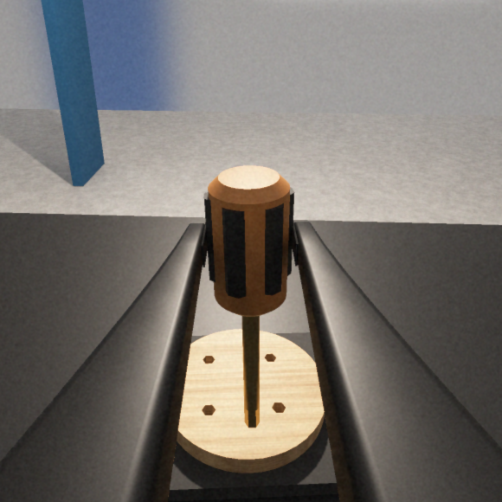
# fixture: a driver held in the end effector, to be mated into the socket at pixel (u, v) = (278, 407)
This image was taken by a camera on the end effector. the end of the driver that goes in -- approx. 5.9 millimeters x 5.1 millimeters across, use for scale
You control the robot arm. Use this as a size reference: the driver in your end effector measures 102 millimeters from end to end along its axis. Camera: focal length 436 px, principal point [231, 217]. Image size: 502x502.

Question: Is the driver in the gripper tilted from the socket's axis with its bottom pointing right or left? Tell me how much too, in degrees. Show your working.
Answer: Bottom at [252, 422]
50 mm back along its center line: [250, 321]
If it were straight, that would be at [255, 320]
The difference has a component of 4.7 px left
At about 3.0 px/mm, that's 4.7 / 3.0 = 1.6 mm
Its tail end leans asin(1.6 / 50) = 2° that way, so its bottom points right
Final answer: right, 2°

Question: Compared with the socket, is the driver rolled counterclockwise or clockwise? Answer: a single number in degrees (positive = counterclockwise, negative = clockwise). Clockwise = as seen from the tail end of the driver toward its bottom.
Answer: -4

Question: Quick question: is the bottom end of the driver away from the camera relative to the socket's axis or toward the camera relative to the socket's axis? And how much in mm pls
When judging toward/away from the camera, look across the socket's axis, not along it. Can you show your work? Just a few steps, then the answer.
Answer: Bottom at [252, 422], socket at [278, 407]
Gap along the axis ≈ 10.4 mm
Pushed straight in, it lands at [251, 440]
Its miss has a component of 35.8 px toward the camera
Scale that way ≈ 2.1 px/mm
Offset = 35.8 / 2.1 = 17.0 mm
Final answer: toward, 17.0 mm
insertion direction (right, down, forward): [0.00, 0.89, 0.45]
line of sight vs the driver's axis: 37°
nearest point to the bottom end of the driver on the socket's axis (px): [280, 390]
